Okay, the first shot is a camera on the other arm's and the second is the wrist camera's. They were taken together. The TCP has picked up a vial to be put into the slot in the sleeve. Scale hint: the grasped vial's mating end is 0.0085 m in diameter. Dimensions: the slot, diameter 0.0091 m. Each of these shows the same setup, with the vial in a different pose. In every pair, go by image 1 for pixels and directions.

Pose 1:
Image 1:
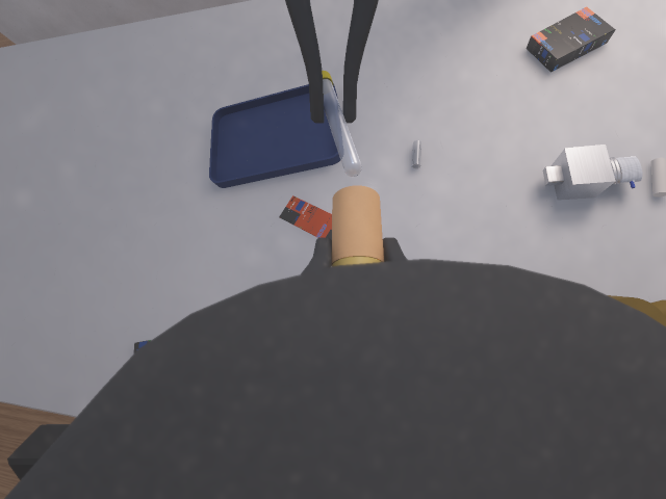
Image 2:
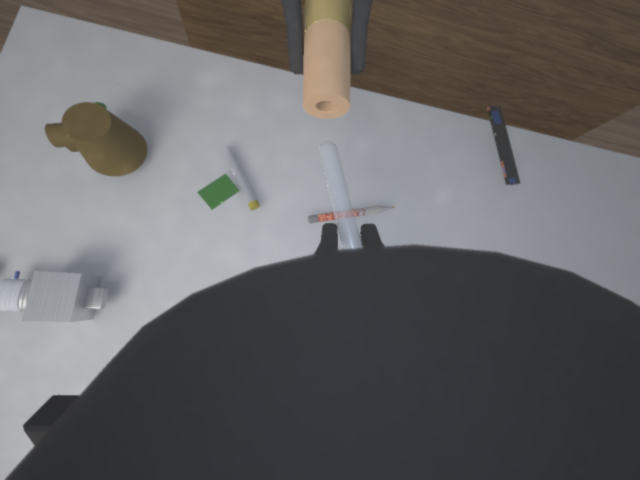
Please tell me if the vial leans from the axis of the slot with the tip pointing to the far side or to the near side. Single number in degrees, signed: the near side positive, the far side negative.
-1

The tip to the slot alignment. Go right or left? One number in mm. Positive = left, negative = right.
-0.1

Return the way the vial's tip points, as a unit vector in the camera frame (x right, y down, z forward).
[0.25, 0.88, -0.40]

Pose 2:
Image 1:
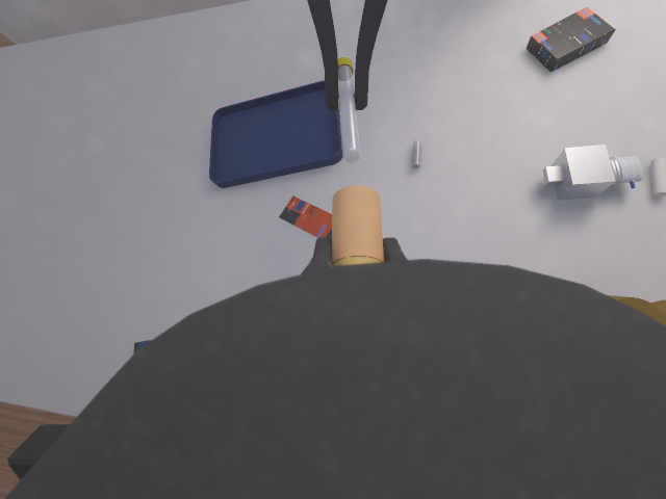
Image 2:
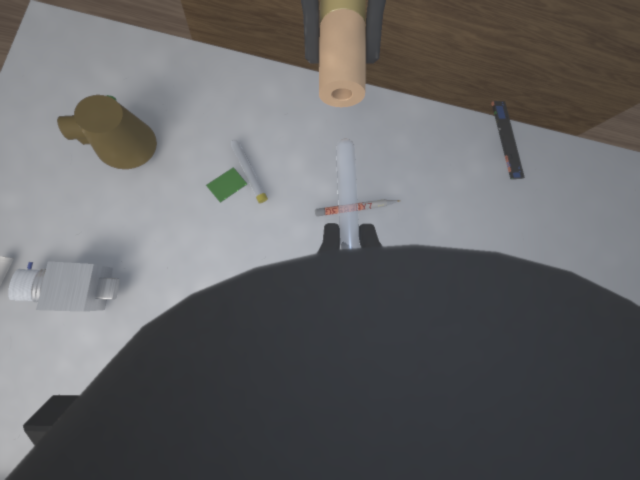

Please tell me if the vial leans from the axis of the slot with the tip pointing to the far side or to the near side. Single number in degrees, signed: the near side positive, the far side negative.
-1

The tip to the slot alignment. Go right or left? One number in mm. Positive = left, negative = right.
-1.4

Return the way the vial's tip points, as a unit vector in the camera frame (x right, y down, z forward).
[0.05, 0.91, -0.42]

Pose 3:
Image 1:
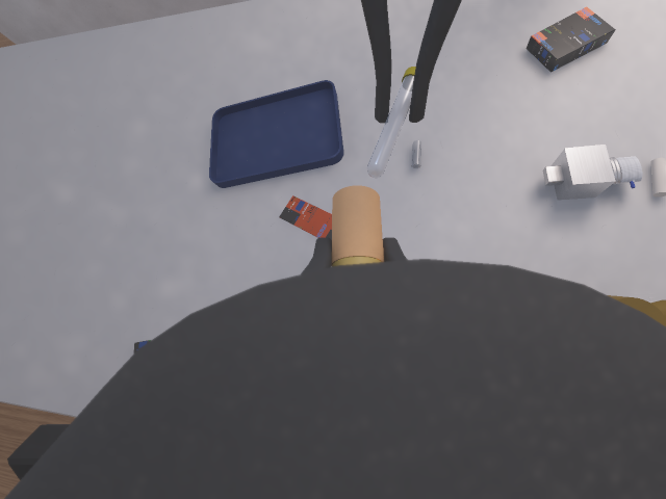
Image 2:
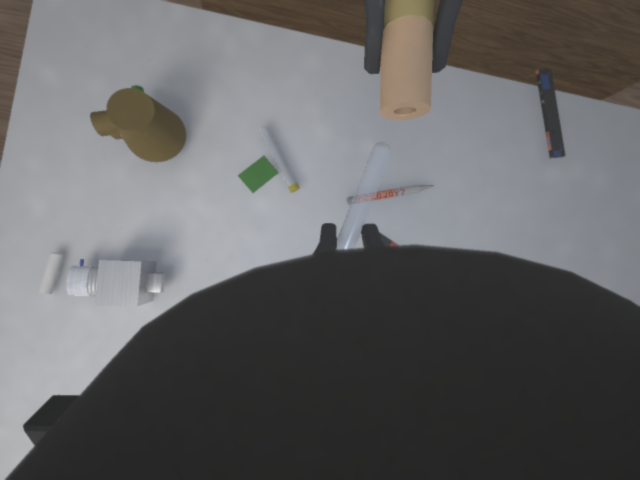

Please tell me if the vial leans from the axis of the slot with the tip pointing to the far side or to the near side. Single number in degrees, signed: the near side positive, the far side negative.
-1

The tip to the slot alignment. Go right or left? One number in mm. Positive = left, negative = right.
8.1

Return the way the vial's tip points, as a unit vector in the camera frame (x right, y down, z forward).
[-0.35, 0.87, -0.34]

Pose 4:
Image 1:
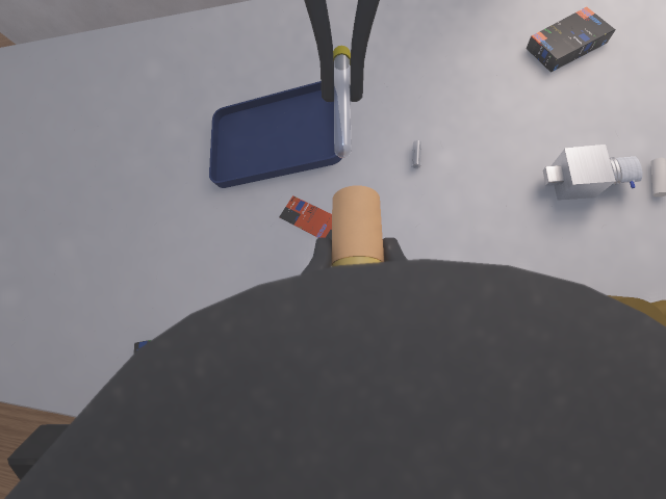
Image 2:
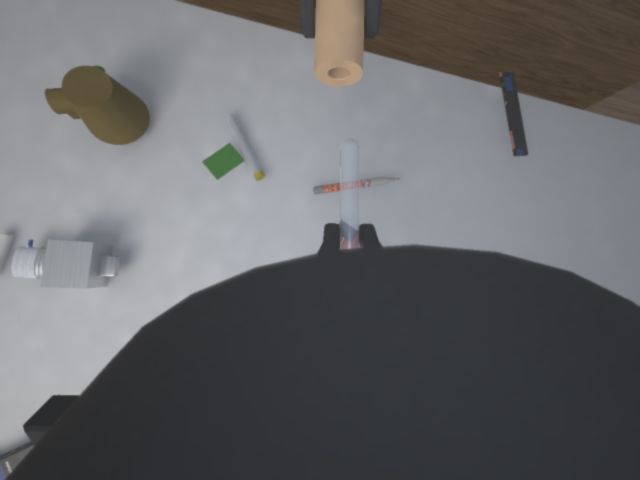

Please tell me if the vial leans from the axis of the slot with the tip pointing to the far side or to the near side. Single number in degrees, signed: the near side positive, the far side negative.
-6

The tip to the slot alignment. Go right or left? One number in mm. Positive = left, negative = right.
-5.7

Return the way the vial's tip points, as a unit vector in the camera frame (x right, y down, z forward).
[0.01, 0.94, -0.33]

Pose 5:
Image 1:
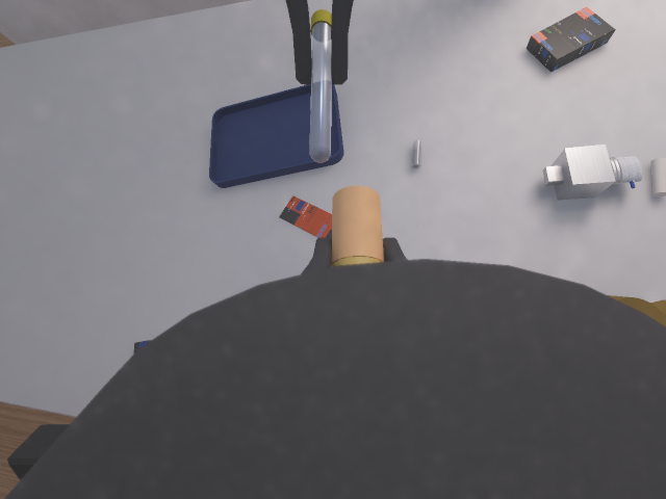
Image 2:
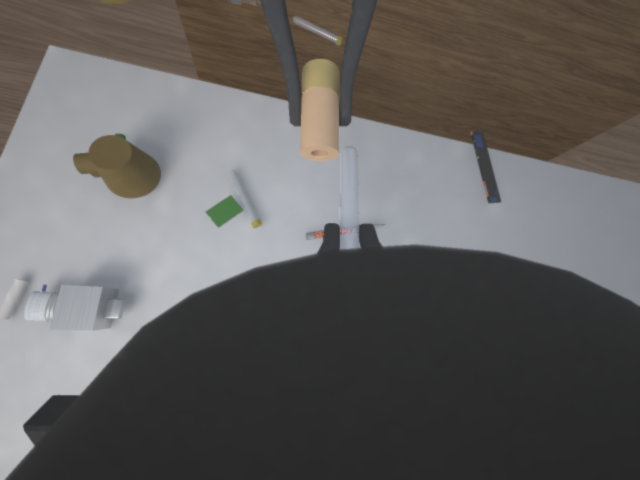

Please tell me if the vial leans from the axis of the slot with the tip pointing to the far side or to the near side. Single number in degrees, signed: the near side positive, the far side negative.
-12

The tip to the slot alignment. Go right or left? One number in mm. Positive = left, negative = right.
-15.0

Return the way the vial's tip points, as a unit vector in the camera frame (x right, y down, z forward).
[0.00, 0.97, -0.23]
